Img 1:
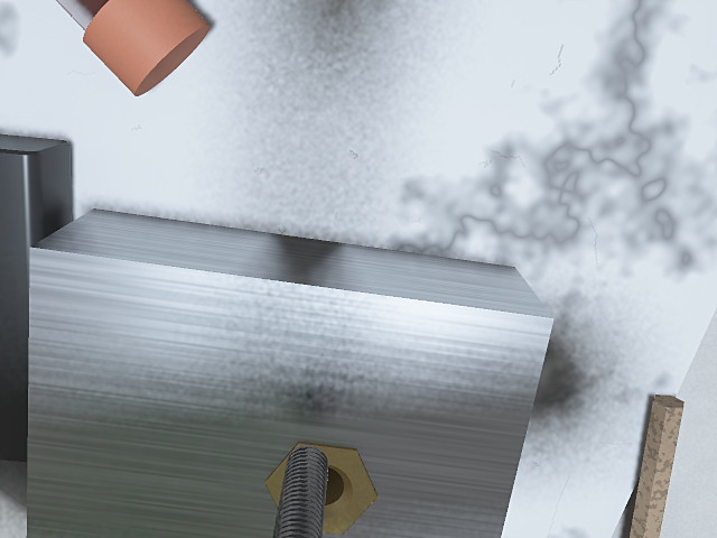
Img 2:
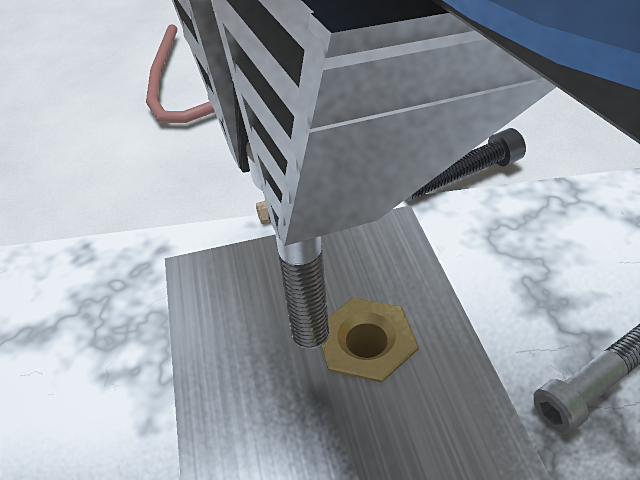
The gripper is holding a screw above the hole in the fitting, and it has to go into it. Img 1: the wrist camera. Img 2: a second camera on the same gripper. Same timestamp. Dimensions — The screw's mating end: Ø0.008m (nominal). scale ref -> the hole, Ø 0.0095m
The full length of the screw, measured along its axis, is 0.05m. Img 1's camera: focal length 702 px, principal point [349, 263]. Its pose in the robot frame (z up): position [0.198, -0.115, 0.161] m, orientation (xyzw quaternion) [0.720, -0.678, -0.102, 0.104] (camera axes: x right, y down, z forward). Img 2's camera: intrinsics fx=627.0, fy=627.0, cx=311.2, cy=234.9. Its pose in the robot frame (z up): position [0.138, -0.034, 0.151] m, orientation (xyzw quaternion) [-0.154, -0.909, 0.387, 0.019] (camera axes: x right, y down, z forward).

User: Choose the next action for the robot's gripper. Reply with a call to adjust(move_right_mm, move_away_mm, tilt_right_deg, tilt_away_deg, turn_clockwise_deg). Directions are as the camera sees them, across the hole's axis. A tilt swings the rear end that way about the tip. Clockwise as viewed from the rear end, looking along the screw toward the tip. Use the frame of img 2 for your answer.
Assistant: adjust(12.0, 6.0, -1, 1, 0)

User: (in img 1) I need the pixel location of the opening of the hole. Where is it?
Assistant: [321, 491]

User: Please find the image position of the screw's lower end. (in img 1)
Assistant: [307, 462]

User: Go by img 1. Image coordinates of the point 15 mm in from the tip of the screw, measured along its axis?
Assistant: [300, 513]

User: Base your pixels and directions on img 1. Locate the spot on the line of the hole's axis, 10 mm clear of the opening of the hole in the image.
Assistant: [318, 522]

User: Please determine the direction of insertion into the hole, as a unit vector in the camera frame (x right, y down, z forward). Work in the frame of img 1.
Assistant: [0.01, -0.29, 0.96]

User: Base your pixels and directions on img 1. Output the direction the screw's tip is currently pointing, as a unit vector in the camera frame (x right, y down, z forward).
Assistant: [0.02, -0.30, 0.96]

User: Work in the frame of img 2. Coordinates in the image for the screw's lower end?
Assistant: [310, 334]

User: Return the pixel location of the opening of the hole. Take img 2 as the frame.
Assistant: [366, 335]

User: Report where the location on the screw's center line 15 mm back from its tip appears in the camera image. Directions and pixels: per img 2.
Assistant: [304, 288]

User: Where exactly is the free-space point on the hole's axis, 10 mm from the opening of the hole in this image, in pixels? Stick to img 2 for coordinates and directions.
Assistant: [365, 307]

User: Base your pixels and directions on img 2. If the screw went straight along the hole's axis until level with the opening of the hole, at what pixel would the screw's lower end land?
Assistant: [314, 362]

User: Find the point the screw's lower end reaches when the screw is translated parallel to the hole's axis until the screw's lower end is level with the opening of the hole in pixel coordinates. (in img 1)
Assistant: [310, 434]
